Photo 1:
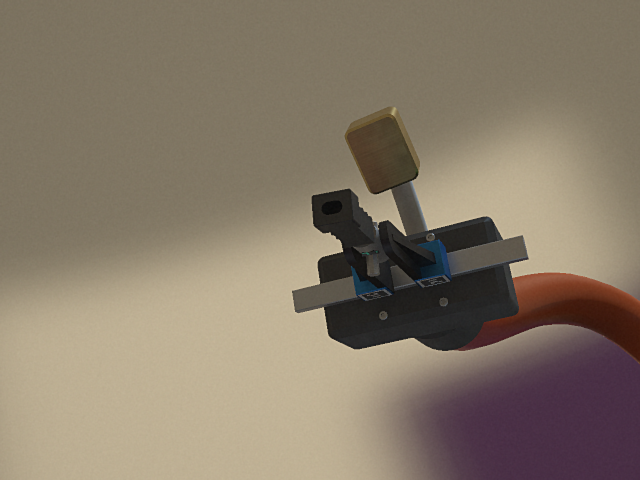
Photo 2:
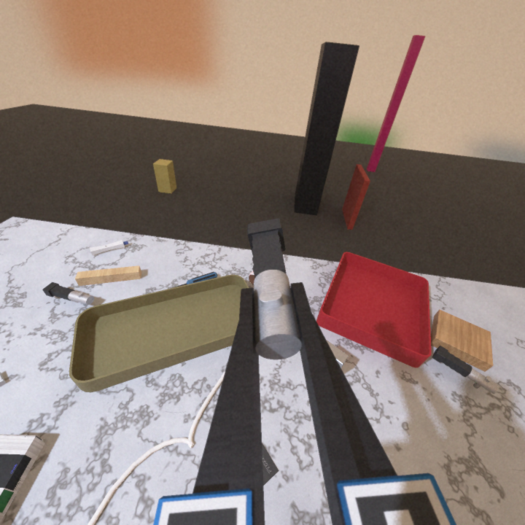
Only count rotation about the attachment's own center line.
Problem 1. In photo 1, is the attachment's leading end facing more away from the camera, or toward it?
toward
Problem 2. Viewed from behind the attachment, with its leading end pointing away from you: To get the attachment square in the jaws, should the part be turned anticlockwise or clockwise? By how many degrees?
5 degrees clockwise
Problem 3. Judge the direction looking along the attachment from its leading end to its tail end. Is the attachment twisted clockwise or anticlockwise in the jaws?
clockwise
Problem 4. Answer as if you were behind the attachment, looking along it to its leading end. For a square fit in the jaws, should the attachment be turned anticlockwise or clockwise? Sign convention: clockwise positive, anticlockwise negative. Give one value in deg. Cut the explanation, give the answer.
+5
